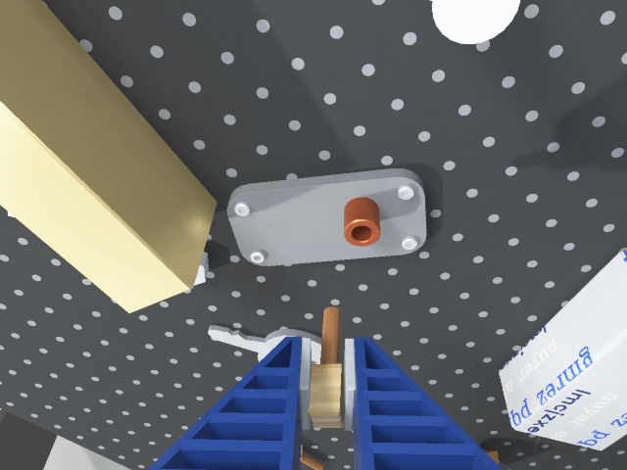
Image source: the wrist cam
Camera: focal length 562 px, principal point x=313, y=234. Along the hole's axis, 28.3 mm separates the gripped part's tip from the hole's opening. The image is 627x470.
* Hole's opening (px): x=362, y=234
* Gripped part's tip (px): x=332, y=312
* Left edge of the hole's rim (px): x=351, y=234
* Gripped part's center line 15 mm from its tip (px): x=329, y=363
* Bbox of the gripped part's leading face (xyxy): [323, 306, 340, 317]
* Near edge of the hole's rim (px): x=362, y=226
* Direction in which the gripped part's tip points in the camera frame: [0.07, -0.71, 0.70]
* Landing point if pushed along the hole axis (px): x=334, y=237

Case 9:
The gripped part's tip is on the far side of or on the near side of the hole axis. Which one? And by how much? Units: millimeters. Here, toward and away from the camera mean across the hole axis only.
1.6 mm to the far side

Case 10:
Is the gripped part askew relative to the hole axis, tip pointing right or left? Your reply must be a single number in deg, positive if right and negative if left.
2

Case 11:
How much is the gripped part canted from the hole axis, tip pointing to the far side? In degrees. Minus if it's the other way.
-4

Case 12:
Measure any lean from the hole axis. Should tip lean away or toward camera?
away
